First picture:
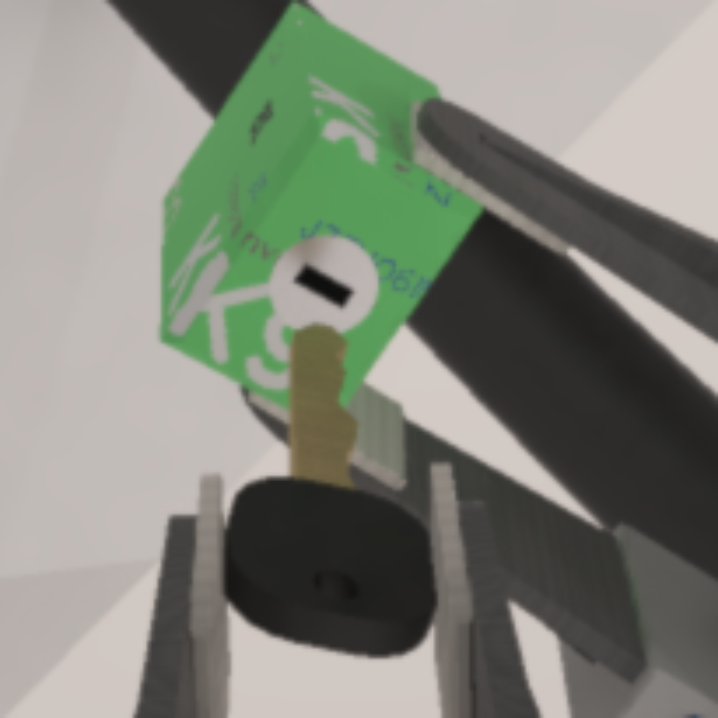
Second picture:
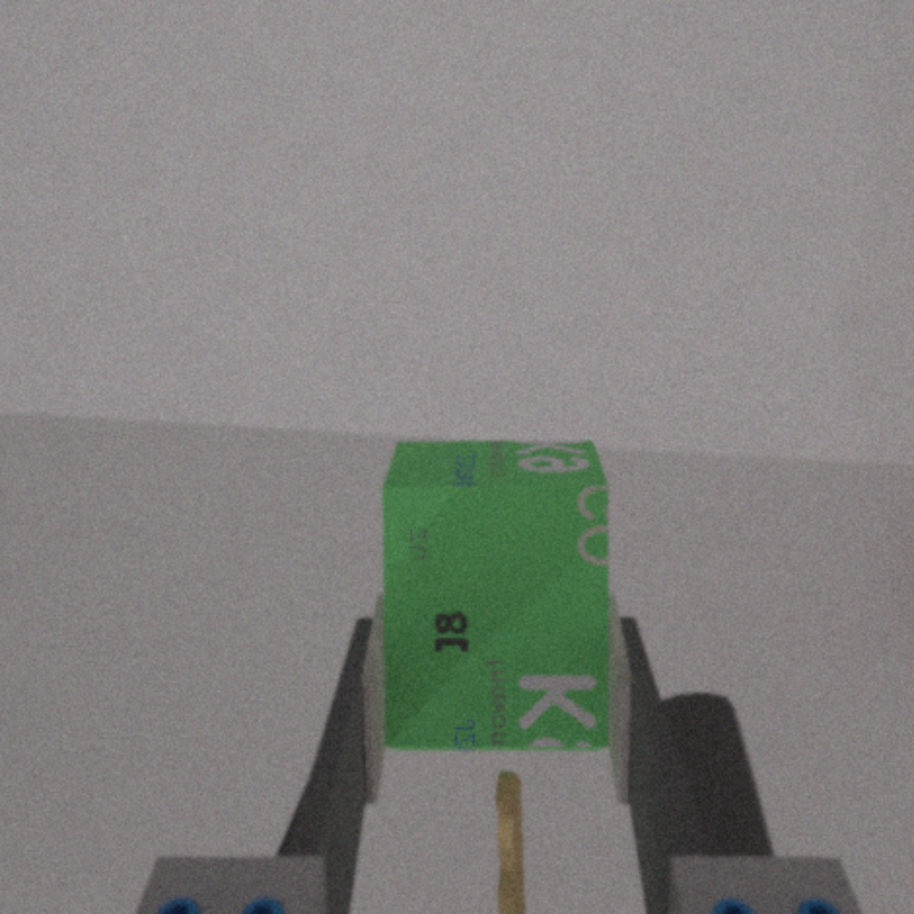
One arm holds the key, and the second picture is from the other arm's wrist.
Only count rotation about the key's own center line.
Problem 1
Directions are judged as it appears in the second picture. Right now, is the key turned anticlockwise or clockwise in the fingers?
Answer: anticlockwise
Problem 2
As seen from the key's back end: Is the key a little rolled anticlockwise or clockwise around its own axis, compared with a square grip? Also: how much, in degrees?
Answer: clockwise, 16°
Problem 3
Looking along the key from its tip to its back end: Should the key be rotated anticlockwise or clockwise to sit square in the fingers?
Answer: clockwise
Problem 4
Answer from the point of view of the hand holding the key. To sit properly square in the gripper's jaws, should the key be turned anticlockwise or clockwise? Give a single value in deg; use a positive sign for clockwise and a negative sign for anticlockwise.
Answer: -16
